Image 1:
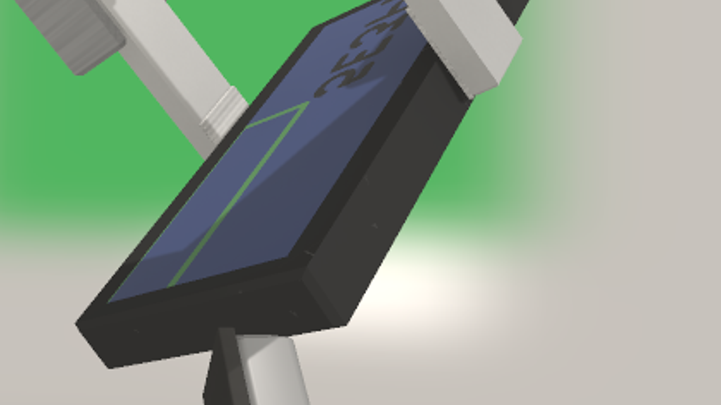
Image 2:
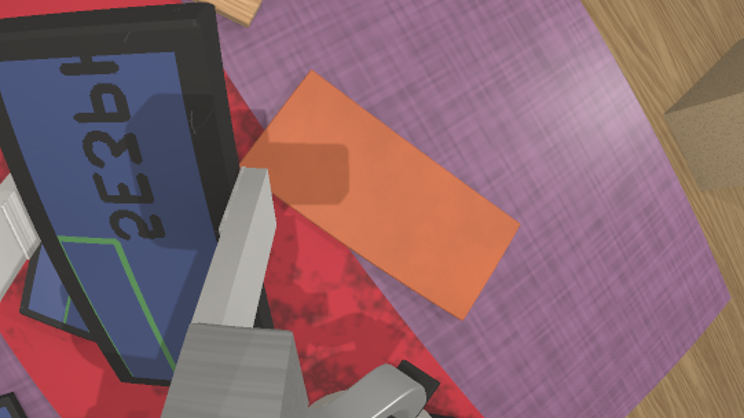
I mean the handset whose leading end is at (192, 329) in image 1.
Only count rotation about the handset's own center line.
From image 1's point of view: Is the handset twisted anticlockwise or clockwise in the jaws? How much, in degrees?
5 deg clockwise
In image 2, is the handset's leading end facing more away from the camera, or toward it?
away
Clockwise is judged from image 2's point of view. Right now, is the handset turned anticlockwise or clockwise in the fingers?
anticlockwise
